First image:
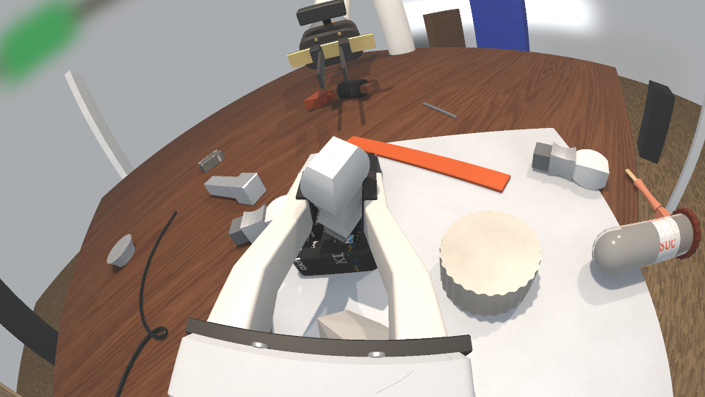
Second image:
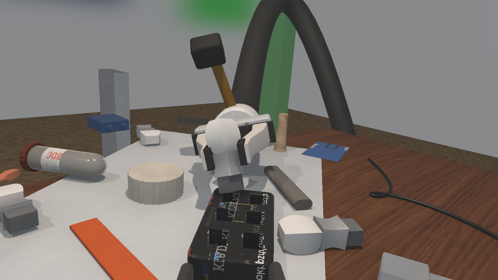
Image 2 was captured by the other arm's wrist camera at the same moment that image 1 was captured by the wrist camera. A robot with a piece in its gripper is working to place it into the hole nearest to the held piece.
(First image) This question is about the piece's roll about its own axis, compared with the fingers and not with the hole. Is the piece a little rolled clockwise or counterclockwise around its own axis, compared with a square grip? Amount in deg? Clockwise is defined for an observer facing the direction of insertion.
Clockwise, 30.0 degrees
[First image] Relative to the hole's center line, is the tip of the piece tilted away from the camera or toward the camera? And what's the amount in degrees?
Away, 23.7 degrees
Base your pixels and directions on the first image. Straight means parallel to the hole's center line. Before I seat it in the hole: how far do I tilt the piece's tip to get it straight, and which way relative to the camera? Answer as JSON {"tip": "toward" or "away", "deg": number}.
{"tip": "toward", "deg": 23.7}
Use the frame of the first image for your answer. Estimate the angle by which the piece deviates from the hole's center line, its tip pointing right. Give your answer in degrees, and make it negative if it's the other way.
-6.3
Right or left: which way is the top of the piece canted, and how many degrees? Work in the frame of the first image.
Right, 6.3 degrees
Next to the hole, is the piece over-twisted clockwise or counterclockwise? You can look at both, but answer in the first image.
clockwise
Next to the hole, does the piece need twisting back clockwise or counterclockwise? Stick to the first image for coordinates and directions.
counterclockwise
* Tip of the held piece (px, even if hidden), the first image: (343, 225)
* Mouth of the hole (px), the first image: (349, 230)
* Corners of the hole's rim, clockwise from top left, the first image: (340, 220), (361, 217), (359, 241), (336, 244)
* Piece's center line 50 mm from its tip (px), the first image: (336, 177)
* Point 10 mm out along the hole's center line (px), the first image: (344, 219)
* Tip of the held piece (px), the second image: (232, 191)
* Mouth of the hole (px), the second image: (229, 196)
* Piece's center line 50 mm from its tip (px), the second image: (223, 136)
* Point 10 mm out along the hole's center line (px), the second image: (230, 185)
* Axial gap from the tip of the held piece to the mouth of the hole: 4.8 mm
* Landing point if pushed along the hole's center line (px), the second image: (231, 196)
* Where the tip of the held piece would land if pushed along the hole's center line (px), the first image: (346, 230)
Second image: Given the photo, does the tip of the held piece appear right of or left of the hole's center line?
Right
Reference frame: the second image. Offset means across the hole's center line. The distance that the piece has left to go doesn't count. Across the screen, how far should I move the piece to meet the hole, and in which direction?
1.9 mm to the left
